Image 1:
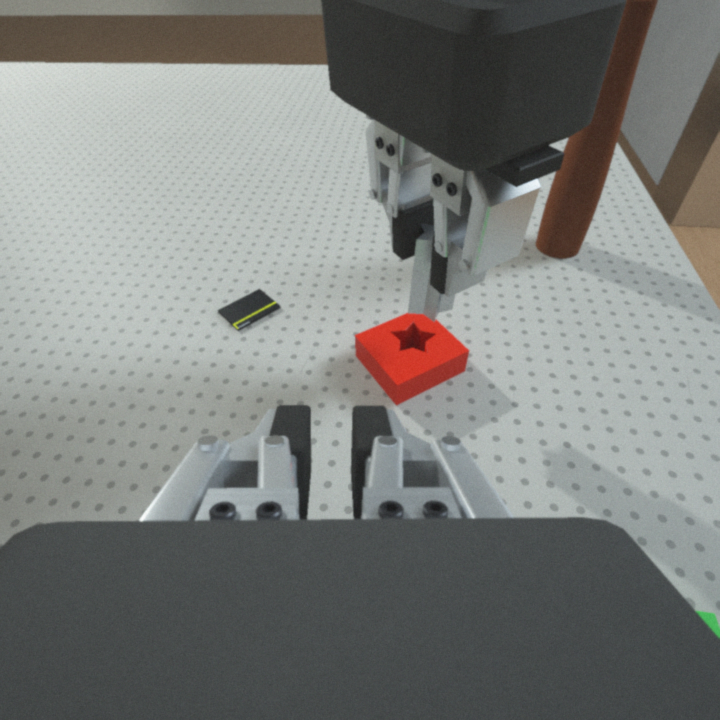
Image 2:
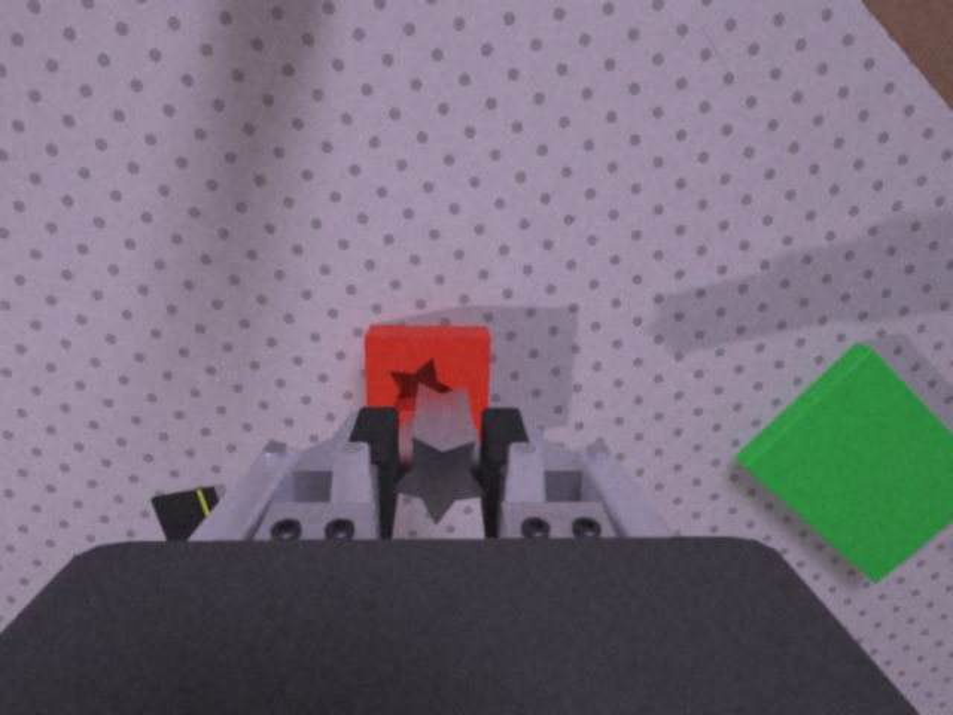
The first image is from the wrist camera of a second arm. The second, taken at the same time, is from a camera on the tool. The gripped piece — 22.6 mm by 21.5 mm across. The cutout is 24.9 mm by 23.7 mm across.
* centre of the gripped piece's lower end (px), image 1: (428, 306)
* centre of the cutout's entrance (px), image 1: (413, 337)
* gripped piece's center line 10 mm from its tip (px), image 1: (430, 290)
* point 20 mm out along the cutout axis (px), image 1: (415, 309)
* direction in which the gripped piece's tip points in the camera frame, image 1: [-0.02, 0.70, 0.71]
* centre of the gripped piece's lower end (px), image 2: (440, 415)
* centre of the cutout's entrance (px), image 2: (421, 393)
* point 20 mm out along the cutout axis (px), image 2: (418, 416)
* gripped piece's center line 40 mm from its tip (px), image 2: (440, 477)
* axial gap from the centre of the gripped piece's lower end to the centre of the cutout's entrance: 0.0256 m
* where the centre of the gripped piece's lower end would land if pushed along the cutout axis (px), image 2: (440, 385)
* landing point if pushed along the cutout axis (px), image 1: (424, 343)
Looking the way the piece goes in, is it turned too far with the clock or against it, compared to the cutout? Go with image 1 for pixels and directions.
With it
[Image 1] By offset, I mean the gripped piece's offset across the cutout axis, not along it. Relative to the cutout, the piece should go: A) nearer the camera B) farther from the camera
B
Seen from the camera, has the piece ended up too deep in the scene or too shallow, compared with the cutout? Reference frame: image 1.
Too shallow
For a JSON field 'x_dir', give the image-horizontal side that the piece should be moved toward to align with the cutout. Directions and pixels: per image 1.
left
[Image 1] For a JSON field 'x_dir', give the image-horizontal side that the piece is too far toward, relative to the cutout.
right
